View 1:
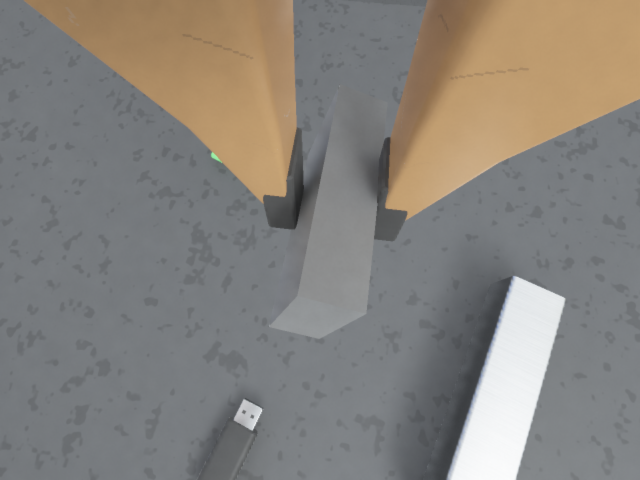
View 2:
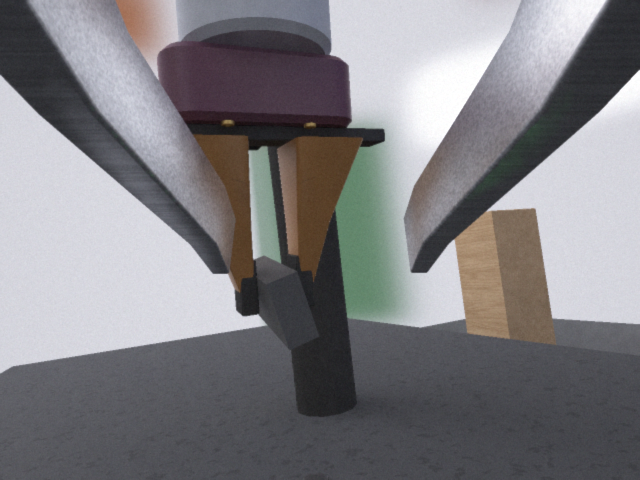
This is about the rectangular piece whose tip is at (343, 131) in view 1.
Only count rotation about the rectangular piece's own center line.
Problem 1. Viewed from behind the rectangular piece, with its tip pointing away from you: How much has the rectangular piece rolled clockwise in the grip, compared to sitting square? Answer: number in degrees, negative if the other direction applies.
16

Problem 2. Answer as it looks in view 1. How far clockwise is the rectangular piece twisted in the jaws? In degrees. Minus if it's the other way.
16
